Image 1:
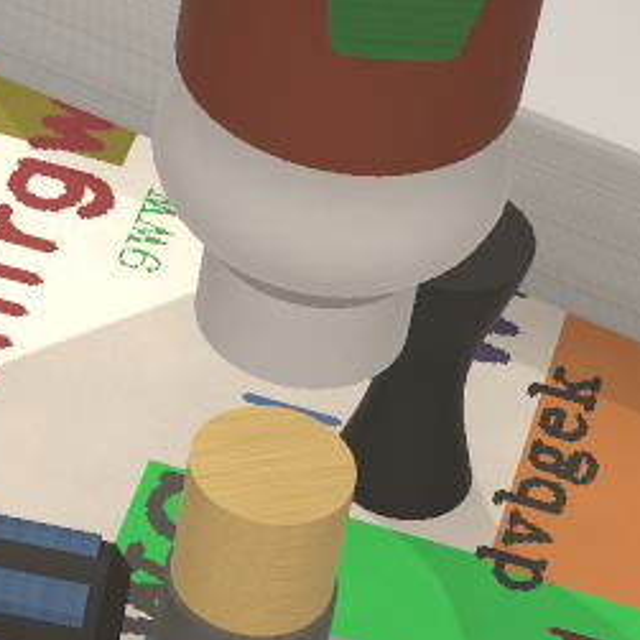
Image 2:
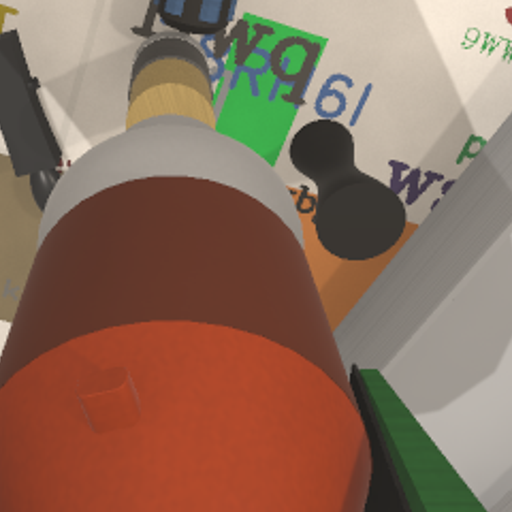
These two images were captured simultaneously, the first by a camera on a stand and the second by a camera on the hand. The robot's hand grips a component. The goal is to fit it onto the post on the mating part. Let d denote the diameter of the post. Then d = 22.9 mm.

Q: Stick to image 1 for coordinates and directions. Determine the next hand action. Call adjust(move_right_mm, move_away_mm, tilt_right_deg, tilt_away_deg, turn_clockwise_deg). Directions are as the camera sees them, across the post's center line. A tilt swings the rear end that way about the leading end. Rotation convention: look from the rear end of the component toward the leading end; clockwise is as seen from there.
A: adjust(0.0, 0.0, 0, 0, 0)

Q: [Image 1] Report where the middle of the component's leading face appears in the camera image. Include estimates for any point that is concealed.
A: (300, 316)

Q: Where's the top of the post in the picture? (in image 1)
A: (272, 464)

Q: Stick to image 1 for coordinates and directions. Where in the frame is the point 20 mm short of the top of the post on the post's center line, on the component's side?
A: (292, 358)

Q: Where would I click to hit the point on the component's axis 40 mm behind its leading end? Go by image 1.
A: (344, 83)

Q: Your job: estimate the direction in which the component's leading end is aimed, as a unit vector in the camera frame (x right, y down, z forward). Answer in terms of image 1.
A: [-0.05, 0.75, 0.66]

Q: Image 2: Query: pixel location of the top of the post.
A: (170, 126)

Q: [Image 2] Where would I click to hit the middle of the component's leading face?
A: (170, 174)

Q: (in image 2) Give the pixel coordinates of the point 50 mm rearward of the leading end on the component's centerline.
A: (170, 332)

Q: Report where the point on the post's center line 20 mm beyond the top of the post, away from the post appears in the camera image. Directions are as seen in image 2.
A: (170, 159)

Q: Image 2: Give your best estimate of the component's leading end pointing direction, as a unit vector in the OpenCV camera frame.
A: [0.00, -0.38, 0.92]

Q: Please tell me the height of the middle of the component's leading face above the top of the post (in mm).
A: 28 mm

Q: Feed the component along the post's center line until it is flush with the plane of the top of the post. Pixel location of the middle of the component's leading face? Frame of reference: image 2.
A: (170, 126)

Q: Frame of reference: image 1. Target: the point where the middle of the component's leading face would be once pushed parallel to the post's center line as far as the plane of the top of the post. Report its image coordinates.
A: (272, 464)

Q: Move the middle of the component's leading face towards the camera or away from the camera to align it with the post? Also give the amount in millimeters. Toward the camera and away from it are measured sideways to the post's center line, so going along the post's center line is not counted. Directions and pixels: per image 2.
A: 0 mm
